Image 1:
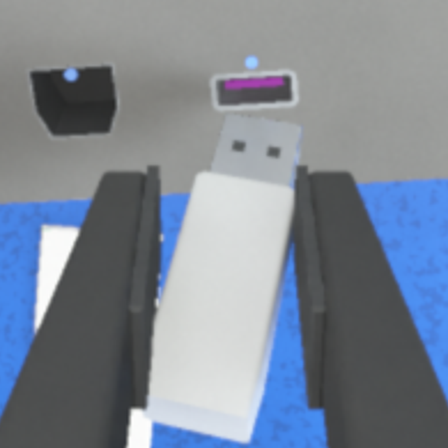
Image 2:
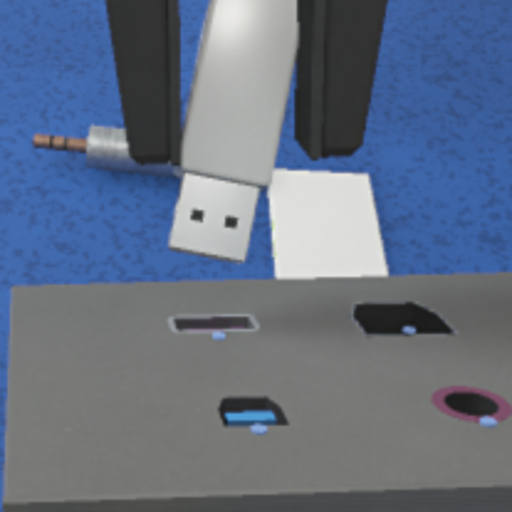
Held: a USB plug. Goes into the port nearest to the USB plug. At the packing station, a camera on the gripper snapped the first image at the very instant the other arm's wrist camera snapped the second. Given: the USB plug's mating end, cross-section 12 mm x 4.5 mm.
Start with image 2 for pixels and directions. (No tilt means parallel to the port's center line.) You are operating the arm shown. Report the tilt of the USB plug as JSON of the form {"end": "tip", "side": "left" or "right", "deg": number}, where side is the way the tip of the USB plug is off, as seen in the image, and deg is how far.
{"end": "tip", "side": "left", "deg": 9}
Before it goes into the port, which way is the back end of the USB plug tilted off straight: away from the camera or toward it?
The back end is tilted 26° away from the camera.
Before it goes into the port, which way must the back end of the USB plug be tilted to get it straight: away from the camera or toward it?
The back end must be tilted 26° toward the camera.
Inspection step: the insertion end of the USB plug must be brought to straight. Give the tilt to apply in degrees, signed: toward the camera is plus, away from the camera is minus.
-26°
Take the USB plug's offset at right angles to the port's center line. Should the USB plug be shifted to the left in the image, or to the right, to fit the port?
It should be shifted to the right.
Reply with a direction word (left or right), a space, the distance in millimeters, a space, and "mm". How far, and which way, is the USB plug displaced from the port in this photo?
left 1.7 mm
